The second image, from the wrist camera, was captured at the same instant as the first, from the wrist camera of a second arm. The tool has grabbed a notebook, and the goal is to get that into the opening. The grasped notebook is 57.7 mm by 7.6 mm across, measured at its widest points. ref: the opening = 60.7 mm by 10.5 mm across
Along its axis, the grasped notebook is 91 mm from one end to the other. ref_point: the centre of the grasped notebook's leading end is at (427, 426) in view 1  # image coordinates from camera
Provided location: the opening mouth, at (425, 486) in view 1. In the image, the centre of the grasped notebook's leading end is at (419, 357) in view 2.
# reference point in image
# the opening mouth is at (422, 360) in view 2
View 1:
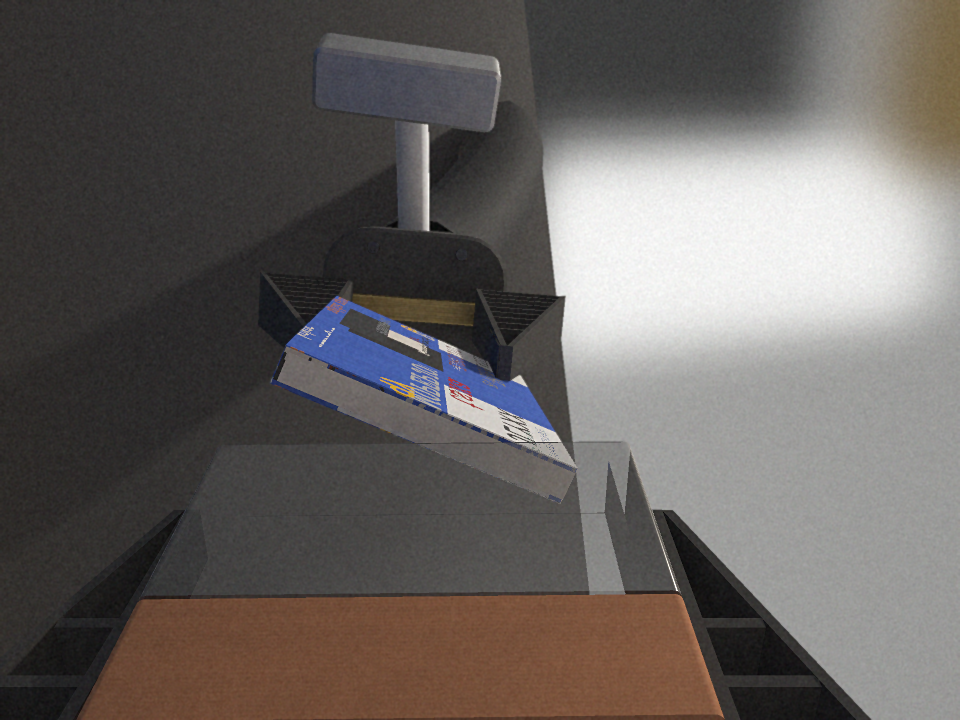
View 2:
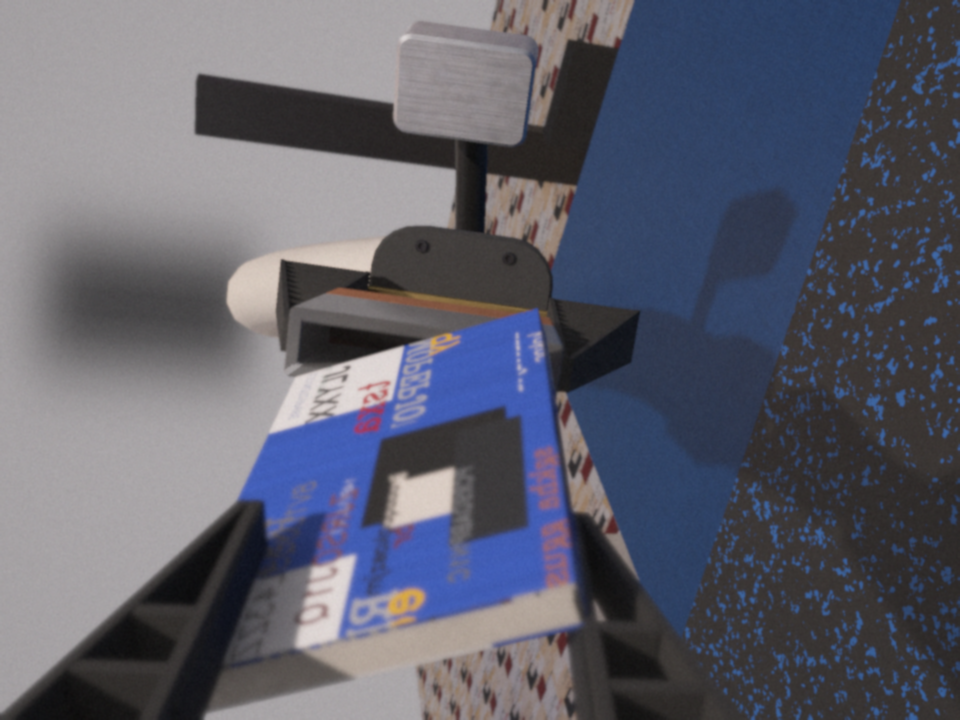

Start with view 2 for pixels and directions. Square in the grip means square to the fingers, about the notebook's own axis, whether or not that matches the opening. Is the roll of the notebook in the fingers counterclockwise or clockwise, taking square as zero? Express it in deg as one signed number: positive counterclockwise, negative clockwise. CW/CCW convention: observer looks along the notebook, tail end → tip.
19.5

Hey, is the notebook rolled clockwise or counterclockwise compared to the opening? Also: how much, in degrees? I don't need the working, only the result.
Counterclockwise, 25.0°

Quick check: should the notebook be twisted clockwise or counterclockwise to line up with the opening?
clockwise

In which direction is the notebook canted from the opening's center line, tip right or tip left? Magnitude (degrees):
Left, 1.0°

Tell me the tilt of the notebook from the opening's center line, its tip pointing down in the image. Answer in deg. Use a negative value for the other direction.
-15.4

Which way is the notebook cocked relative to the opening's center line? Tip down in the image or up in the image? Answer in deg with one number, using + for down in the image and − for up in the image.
-15.4

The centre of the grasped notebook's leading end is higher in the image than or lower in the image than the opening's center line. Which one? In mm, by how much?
Higher, 3.2 mm

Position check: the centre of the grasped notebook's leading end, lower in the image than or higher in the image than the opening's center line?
Higher

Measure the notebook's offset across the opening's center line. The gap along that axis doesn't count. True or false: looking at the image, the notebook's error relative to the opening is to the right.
True

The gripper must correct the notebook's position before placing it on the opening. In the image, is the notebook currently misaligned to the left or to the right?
To the right
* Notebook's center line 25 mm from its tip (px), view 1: (426, 397)
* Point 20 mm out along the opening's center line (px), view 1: (430, 427)
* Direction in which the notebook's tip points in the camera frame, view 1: [0.07, 0.17, -0.98]
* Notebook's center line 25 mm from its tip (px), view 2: (410, 409)
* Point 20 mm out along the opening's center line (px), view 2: (414, 375)
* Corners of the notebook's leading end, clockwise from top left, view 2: (296, 376), (537, 307), (546, 337), (308, 404)
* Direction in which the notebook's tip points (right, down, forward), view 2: [0.01, -0.42, 0.91]
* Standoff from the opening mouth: 14.5 mm
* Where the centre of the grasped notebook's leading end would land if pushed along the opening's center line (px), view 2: (425, 347)
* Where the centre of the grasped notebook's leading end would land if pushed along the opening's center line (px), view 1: (423, 469)

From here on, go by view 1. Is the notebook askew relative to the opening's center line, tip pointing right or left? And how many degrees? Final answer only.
Right, 1.6°

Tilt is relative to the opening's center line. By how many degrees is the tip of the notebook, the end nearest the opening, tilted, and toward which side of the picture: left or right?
1.6° to the right

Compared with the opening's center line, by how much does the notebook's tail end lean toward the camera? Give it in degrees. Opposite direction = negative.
-15.3

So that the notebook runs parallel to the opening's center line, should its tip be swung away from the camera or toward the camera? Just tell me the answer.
Away
